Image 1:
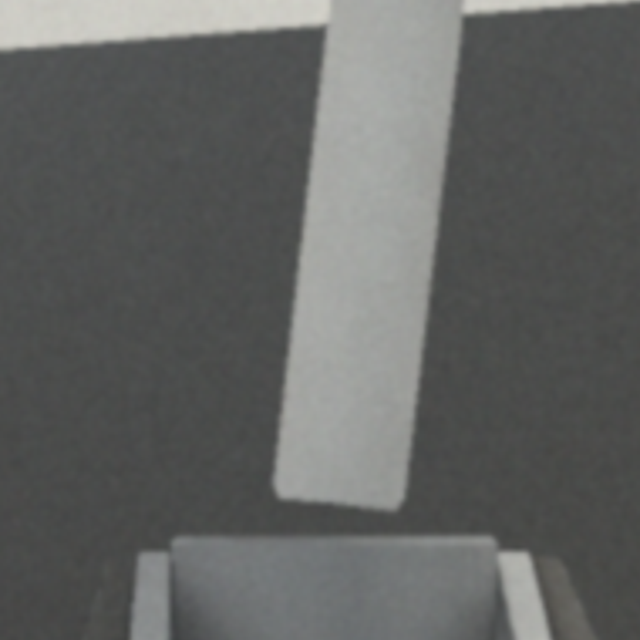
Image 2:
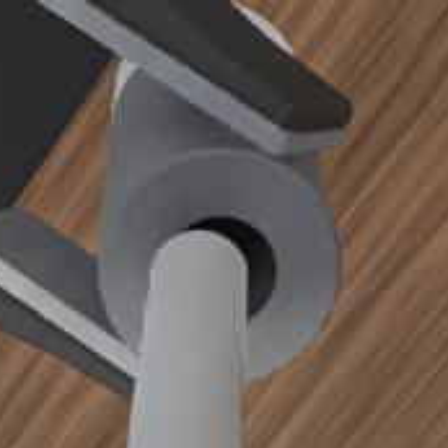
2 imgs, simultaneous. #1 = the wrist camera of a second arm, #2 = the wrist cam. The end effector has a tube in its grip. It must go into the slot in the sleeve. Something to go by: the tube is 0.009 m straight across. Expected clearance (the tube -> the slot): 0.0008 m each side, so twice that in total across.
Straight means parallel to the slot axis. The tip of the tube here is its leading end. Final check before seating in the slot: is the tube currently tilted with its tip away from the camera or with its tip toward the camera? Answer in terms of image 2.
It is tilted with its tip 6° toward the camera.
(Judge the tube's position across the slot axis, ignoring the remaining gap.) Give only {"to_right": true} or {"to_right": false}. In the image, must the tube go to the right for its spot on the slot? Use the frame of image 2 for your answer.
{"to_right": true}
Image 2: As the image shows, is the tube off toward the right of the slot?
No
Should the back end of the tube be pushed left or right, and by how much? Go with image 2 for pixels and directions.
Right, 3°
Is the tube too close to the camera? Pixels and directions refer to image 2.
Yes.
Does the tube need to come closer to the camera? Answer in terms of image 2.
No.
